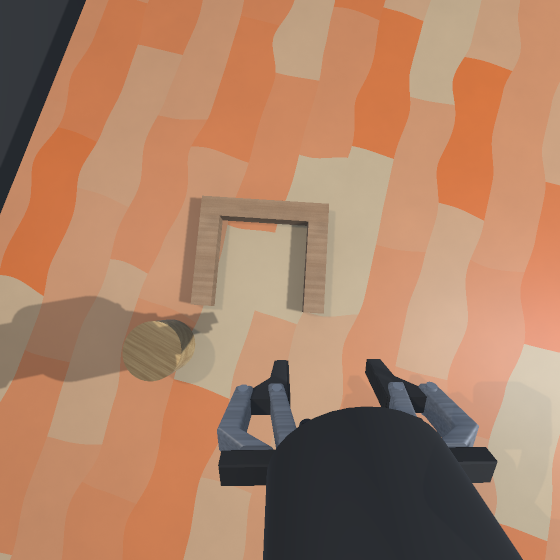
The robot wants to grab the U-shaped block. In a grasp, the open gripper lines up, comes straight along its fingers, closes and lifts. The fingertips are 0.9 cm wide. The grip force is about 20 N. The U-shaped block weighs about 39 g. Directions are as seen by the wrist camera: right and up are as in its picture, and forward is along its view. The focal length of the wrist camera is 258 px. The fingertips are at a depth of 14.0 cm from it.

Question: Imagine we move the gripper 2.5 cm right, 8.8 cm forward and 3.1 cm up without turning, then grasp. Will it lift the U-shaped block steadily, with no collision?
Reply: No.

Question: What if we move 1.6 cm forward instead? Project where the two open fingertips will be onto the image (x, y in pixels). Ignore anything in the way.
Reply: [287, 358] and [356, 357]

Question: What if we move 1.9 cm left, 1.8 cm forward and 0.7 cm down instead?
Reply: [255, 368] and [324, 367]

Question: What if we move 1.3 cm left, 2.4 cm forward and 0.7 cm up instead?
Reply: [266, 343] and [332, 342]

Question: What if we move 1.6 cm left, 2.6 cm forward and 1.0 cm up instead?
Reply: [263, 338] and [328, 337]

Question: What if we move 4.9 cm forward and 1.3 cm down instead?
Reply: [286, 361] and [343, 360]

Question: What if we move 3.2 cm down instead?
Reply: [288, 425] and [365, 424]

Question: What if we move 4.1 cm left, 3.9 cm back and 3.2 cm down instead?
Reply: [187, 483] and [294, 481]
